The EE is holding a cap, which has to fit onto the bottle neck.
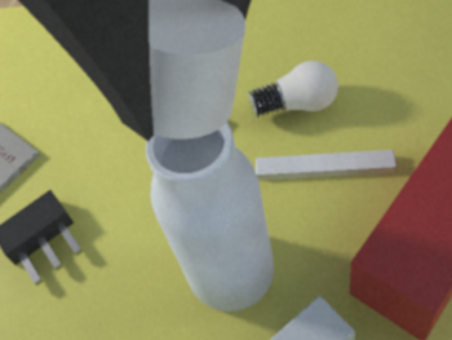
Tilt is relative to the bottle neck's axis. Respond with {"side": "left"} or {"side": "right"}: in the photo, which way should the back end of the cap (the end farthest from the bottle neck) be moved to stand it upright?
{"side": "left"}
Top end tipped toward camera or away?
away
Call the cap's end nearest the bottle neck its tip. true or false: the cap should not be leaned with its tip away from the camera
false
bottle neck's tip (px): (188, 142)
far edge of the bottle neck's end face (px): (178, 110)
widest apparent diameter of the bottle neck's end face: 85 px
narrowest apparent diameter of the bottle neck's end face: 69 px
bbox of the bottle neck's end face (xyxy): [147, 108, 230, 179]
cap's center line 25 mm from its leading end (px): (182, 33)
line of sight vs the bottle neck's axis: 36 degrees
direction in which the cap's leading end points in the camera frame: [-0.07, 0.77, 0.64]
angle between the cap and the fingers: 21 degrees
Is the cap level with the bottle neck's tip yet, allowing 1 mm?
no
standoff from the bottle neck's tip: 23.1 mm
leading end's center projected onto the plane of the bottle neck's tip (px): (190, 143)
